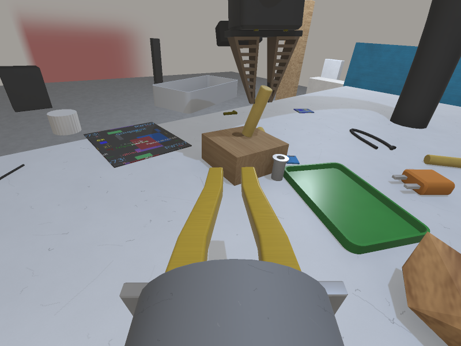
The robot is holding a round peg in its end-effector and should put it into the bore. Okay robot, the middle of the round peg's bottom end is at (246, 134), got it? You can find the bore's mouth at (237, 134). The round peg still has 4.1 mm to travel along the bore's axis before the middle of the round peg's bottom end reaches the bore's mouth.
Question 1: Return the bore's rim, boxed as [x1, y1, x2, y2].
[231, 131, 244, 136]
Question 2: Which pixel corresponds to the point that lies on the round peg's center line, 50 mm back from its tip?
(261, 100)
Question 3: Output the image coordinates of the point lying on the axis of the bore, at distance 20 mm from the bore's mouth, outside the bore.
(239, 120)
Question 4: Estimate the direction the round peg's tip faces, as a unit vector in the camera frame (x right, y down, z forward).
[-0.32, 0.73, 0.60]
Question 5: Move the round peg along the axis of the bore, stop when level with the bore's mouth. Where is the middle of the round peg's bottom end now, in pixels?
(246, 137)
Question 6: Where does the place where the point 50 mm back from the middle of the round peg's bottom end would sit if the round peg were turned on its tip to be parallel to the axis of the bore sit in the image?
(250, 97)
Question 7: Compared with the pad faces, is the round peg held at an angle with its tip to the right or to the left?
left
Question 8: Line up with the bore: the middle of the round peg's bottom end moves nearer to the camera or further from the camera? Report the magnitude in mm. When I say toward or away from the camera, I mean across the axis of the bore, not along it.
Hard to tell from this view: somewhere between 1.0 mm further and 18.0 mm further. A closer look or another angle would help.
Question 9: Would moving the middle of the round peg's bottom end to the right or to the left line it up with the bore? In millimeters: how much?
left, 12.4 mm
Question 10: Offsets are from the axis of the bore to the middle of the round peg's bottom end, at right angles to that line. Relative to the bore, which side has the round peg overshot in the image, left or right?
Right
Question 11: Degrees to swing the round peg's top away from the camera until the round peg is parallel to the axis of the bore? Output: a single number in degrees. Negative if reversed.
+7.3
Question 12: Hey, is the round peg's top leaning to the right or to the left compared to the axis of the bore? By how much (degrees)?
right, 15.5°
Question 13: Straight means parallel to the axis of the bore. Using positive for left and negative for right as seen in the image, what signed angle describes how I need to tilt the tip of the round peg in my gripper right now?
-15.5°
